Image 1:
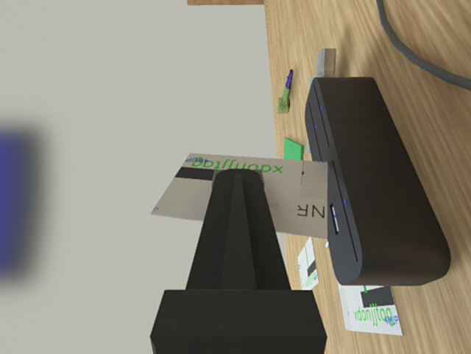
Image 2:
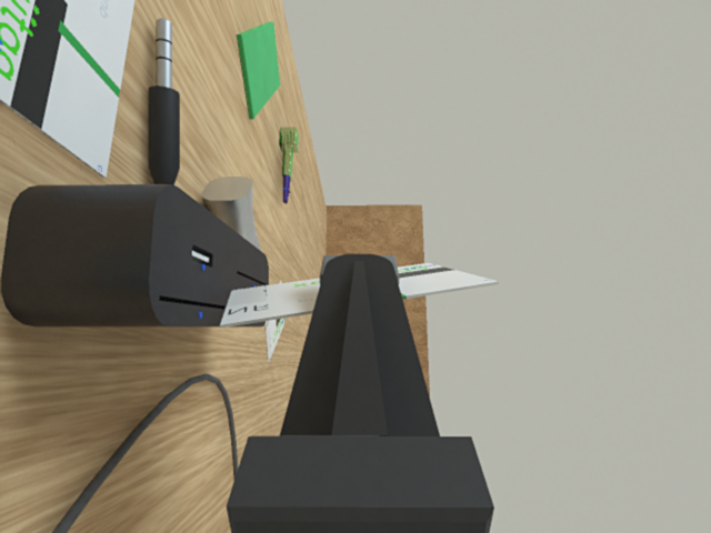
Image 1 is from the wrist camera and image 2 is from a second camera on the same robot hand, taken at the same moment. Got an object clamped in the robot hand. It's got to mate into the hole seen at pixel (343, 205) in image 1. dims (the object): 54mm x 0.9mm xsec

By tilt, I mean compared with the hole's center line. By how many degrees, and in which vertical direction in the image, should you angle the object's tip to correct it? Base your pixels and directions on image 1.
6° up

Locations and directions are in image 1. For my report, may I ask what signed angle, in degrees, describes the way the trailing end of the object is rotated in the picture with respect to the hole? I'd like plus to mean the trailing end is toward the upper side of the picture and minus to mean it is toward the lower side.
+6°

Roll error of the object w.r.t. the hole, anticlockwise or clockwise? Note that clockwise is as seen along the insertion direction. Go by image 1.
anticlockwise

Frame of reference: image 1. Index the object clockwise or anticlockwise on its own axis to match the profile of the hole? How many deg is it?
clockwise, 16 degrees

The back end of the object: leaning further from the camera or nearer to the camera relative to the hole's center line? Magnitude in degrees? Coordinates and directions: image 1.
further, 14 degrees

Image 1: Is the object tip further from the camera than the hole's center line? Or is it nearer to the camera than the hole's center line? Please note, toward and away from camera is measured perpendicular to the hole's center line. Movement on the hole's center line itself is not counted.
further

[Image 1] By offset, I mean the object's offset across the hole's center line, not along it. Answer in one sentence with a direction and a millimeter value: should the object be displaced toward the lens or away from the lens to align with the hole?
It should be displaced 2 mm toward the lens.

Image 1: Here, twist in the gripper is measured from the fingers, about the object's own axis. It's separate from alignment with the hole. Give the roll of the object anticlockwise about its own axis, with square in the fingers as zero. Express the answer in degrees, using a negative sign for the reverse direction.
-16
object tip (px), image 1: x=327, y=195
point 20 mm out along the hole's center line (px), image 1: x=302, y=205
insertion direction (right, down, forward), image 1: [1.00, 0.00, -0.01]
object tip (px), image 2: x=226, y=305
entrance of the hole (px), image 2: x=200, y=304
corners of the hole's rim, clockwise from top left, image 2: x=161, y=295, x=226, y=306, x=226, y=309, x=160, y=301
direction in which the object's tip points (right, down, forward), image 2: [-0.97, 0.13, -0.22]
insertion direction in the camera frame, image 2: [-1.00, 0.00, 0.01]
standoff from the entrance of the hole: 7 mm
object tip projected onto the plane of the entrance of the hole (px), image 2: x=206, y=305
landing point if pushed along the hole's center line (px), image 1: x=341, y=194

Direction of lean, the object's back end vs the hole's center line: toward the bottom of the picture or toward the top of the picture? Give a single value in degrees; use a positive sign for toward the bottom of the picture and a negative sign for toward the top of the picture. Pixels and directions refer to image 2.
-9
